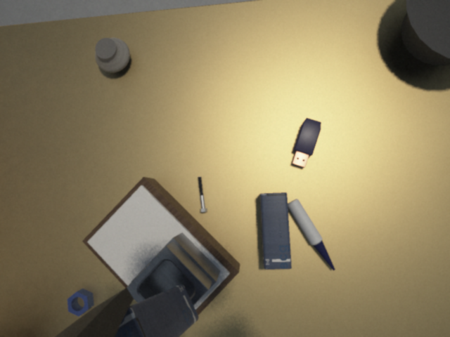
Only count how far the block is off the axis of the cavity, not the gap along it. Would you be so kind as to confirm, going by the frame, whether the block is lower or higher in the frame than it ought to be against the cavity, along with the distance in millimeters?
Lower, 8.3 mm
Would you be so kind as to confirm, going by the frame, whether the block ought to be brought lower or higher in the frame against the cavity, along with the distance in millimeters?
Higher, 8.3 mm
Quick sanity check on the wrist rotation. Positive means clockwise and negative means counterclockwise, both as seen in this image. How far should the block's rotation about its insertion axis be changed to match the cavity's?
-14°
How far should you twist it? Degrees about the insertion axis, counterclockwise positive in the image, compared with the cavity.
+14
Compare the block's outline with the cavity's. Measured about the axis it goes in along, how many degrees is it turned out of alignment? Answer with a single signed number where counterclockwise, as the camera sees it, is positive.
-14 degrees
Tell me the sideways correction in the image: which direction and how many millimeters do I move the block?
Left, 9.2 mm
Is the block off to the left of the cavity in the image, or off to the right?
It's off to the right.
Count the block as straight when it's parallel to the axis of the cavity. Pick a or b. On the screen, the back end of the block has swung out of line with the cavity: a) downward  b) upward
b
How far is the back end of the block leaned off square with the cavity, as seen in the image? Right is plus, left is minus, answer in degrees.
-7°
